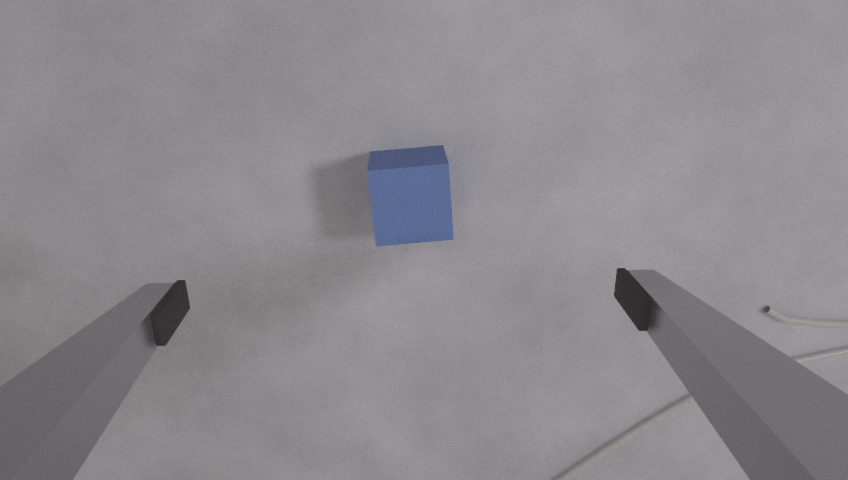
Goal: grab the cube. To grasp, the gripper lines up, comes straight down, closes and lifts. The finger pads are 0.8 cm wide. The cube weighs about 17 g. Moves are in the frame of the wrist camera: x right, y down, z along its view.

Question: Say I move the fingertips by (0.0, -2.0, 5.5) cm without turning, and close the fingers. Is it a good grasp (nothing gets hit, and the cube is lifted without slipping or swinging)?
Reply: Yes

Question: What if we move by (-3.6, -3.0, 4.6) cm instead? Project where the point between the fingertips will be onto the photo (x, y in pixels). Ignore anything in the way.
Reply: (299, 185)

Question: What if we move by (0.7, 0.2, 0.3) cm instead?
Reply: (430, 292)

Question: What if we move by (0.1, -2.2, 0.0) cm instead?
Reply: (407, 199)

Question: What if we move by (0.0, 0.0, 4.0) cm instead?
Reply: (408, 277)

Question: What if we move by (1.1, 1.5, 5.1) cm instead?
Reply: (442, 320)

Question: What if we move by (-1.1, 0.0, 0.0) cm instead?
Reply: (361, 287)

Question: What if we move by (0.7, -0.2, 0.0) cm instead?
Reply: (432, 279)
